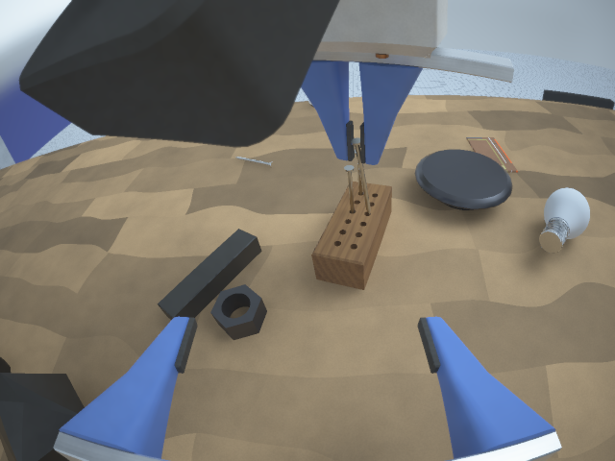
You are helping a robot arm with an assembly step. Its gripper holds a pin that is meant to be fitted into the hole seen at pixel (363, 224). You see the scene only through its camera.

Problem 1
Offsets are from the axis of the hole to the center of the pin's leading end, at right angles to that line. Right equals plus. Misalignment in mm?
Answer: 3.7 mm

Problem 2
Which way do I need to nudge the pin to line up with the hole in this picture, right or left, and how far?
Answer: Left, 3.7 mm

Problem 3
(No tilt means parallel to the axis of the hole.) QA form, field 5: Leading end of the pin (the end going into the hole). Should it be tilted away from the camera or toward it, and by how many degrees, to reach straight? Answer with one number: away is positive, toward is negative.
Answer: -3°

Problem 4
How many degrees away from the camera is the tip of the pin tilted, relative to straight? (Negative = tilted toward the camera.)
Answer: 3°

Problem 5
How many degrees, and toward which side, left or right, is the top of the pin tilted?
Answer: 5 degrees, left

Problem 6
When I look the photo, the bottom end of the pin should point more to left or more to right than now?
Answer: left
